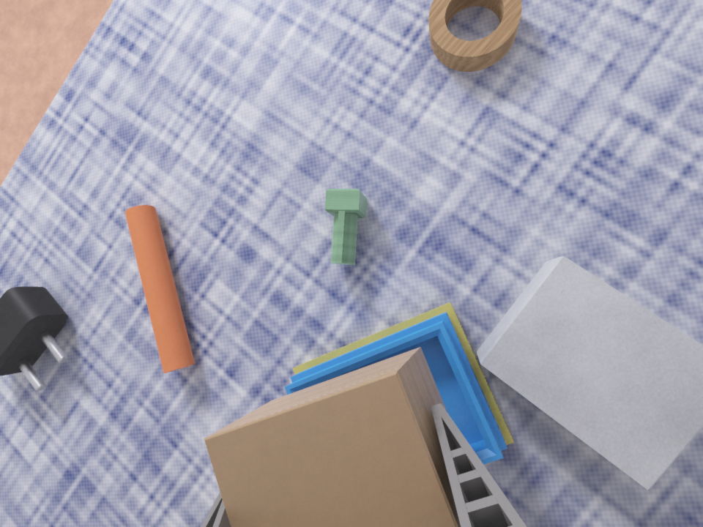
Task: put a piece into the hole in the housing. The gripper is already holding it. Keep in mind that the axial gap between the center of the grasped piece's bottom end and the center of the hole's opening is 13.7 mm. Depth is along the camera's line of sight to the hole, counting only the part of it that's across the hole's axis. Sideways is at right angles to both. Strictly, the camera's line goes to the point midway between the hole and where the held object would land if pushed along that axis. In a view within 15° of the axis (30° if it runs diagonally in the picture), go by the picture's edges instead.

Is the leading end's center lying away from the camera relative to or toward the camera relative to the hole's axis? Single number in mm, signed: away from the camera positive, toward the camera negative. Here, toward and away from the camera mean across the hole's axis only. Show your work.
Leading end at x=364, y=434, hole at x=386, y=420
Gap along the axis ≈ 13.7 mm
Pushed straight in, it lands at x=372, y=420
Its miss has a component of 8.2 px away from the camera
Scale that way ≈ 2.87 px/mm
Offset = 8.2 / 2.87 = 2.9 mm
Answer: 2.9
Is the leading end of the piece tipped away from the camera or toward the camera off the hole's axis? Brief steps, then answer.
If it were straight, the piece would be seen about 22° from end-on
It's seen about 26° from end-on
Its back end leans 26 - 22 = 4° away from the camera, so its leading end points toward the camera
Answer: Toward
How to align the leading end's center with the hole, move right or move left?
Right
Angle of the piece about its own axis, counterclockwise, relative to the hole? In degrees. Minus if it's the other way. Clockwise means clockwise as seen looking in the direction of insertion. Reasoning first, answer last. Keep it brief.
Across its leading end, its midline runs from x=343, y=376 to x=386, y=494
Matched to the hole, that would run from x=341, y=376 to x=388, y=494
So it's rolled about 2° clockwise
Answer: -2
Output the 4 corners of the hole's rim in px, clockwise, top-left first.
x=296, y=393, x=437, y=336, x=487, y=450, x=337, y=501
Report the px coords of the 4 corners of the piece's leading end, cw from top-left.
x=273, y=401, x=420, y=348, x=470, y=473, x=312, y=514
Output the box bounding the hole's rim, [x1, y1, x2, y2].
[296, 336, 487, 501]
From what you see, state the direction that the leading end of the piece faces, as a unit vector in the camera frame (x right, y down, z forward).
[0.31, 0.04, 0.95]
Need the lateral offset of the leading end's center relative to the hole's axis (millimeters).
4.7 mm
